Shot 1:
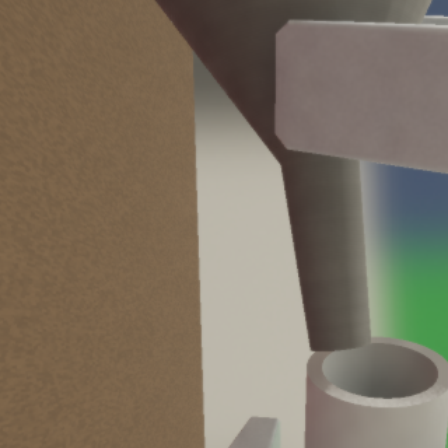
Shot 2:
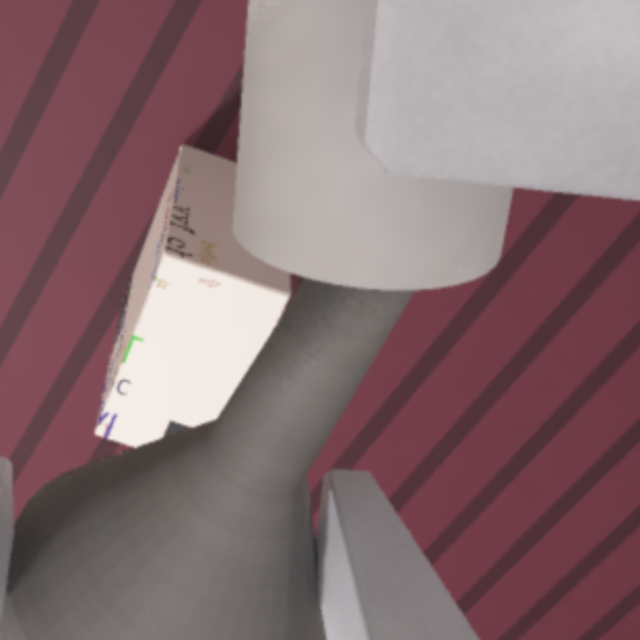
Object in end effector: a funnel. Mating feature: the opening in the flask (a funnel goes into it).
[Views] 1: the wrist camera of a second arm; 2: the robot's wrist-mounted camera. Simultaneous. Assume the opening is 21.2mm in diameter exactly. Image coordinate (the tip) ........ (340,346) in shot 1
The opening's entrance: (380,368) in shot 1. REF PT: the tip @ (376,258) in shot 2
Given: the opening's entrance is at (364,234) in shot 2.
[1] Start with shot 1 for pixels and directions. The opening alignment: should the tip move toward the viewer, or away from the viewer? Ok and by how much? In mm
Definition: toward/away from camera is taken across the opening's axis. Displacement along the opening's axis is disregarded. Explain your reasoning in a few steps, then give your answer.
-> Shot 1: tip at (340,346), opening at (380,368)
Shot 2: tip at (376,258), opening at (364,234)
Let g be the gap along the axis, d the offset away from shot 1's camera, and s the offset to the right in shot 1
s ≈ -7.2 mm
In shot 1 it looks 3.3 mm out along the axis: 0.88 g + 0.47 d + 0.01 s = 3.3
In shot 2 it looks 1.6 mm across the axis (right is positive): -0.98 d + 0.19 s = 1.6
Solving: g = 5.4 mm, d = -3.0 mm
=> Away, 3.0 mm
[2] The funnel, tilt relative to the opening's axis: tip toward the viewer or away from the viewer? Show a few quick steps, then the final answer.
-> If it were straight, the funnel would be seen about 63° from end-on
It's seen about 83° from end-on
Its tail end leans 83 - 63 = 20° away from the viewer, so its tip points toward the viewer
=> Toward
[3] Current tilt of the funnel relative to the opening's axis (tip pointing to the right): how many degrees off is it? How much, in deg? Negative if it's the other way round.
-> 10
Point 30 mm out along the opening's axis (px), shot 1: (392,208)
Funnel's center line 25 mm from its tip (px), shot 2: (280,414)
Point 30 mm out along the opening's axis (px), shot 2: (332,478)
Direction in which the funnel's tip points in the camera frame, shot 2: [0.36, -0.74, -0.56]
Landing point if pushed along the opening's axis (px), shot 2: (382,210)
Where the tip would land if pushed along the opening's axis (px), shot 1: (339,374)
